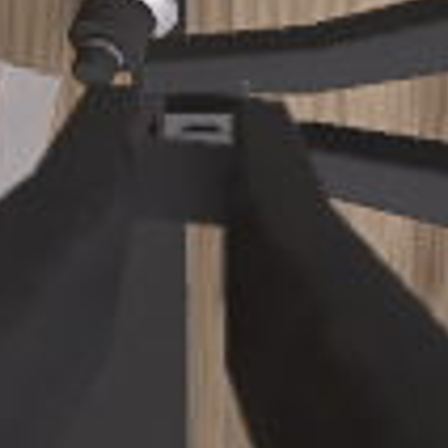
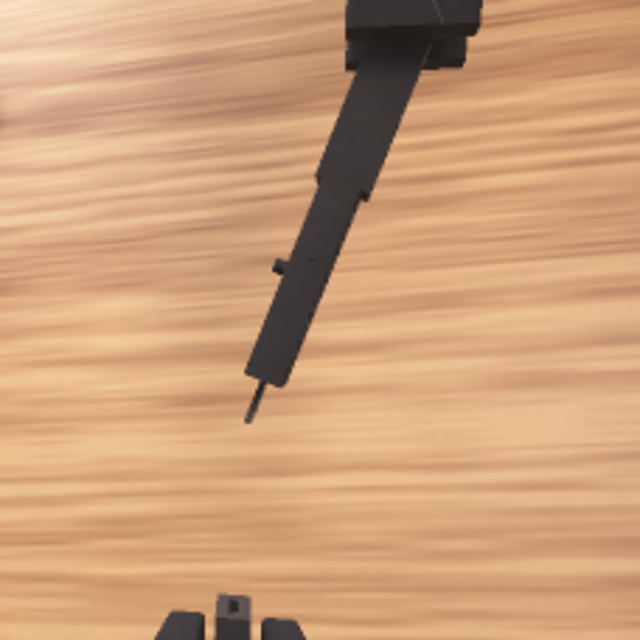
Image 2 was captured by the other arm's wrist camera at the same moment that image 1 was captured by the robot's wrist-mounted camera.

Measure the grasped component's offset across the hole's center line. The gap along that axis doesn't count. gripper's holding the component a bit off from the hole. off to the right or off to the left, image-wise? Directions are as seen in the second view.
to the right
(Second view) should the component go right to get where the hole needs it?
no
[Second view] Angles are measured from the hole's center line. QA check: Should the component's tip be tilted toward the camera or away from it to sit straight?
The tip should be tilted 2° toward the camera.
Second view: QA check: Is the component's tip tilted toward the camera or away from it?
The tip is tilted 2° away from the camera.
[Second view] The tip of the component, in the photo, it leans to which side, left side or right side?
left
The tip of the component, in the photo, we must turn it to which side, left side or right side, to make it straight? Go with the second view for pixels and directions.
right
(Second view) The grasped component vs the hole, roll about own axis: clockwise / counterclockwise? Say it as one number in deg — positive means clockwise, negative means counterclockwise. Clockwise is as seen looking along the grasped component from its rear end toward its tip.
6
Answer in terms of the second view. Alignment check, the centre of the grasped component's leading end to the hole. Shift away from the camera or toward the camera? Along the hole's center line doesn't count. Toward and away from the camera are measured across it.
Toward
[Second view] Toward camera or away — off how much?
2 mm away from the camera.
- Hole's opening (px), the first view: (201, 129)
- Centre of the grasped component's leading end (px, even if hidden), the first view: (182, 179)
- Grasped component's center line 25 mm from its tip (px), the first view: (181, 180)
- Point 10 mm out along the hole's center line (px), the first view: (200, 153)
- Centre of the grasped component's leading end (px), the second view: (248, 421)
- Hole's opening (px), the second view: (233, 606)
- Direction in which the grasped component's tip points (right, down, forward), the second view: [-0.35, 0.93, 0.13]
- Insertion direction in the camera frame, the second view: [-0.04, 1.00, 0.06]
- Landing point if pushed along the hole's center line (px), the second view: (240, 602)
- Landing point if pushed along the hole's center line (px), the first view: (186, 123)
